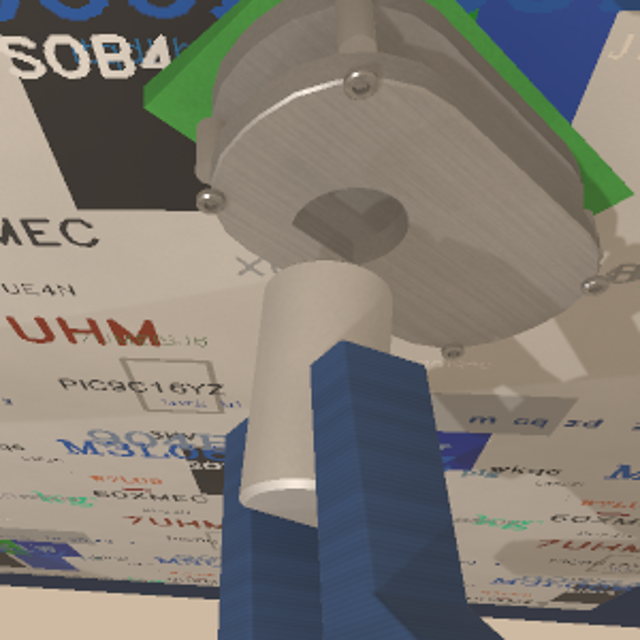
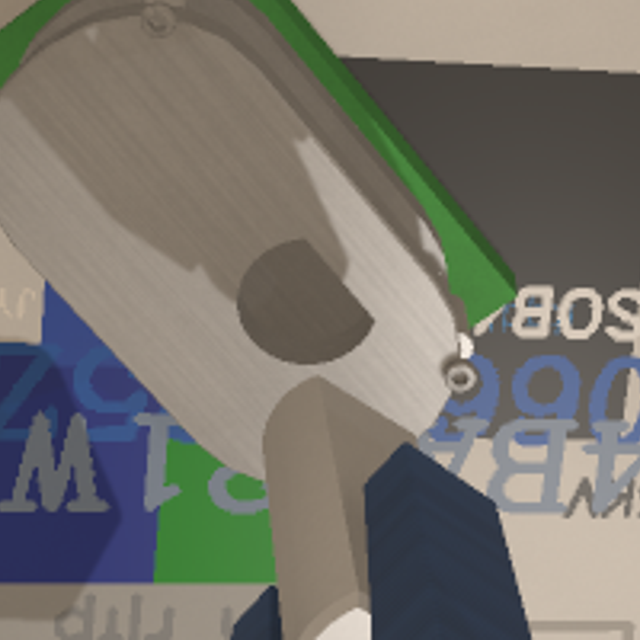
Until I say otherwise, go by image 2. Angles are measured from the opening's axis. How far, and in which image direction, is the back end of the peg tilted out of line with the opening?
7° to the right
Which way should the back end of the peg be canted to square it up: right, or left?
It should be canted left.
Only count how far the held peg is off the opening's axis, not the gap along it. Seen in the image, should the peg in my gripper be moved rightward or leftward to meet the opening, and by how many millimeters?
Leftward, 3.7 mm
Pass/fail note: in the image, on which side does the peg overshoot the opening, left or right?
Right
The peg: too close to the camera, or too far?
Too far
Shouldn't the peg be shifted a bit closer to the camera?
Yes
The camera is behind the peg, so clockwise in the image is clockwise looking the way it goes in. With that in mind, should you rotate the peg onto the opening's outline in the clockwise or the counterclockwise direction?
Rotate it in the clockwise direction.
